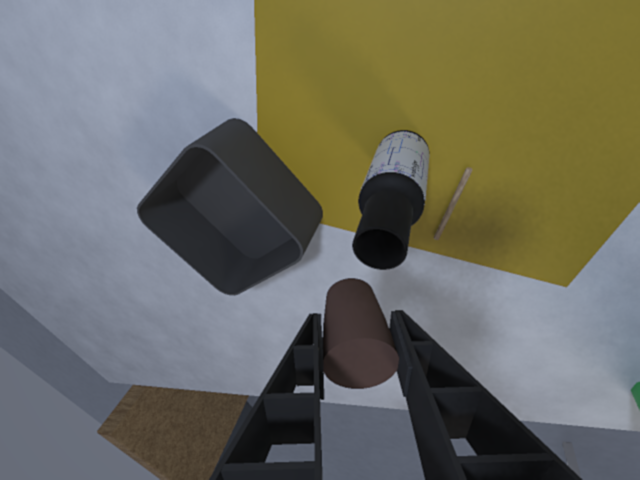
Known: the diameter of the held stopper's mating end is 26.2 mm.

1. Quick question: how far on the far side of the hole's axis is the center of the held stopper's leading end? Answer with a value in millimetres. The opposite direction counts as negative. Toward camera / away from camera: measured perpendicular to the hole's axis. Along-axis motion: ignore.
3.3
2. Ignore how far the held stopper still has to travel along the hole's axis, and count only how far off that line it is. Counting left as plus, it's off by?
7.5 mm
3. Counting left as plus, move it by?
-7.5 mm
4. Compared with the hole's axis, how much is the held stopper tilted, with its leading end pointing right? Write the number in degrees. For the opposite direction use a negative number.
-17
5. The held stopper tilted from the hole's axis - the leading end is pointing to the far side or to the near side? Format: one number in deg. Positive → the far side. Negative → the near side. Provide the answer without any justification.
9
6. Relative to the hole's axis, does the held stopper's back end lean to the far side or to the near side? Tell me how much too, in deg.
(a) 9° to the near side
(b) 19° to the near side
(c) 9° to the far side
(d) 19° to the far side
a
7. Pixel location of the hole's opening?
(379, 249)
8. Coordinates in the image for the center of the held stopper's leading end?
(349, 296)
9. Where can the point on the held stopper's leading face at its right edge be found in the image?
(373, 299)
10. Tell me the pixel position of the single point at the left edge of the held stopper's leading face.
(326, 294)
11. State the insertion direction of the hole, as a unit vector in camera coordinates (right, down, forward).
[0.30, -0.59, 0.75]
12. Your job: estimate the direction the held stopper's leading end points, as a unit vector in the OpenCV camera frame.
[-0.01, -0.51, 0.86]
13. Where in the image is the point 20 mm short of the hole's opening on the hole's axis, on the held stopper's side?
(372, 275)
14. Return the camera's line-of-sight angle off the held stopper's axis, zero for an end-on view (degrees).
41
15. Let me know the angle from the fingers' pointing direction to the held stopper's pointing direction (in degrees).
0
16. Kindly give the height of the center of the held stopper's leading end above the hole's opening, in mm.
34.5
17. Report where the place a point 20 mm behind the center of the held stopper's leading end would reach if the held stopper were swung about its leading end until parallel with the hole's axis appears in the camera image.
(339, 332)
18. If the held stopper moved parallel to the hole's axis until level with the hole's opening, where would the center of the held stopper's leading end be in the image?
(364, 250)
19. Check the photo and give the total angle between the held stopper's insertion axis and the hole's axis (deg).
20
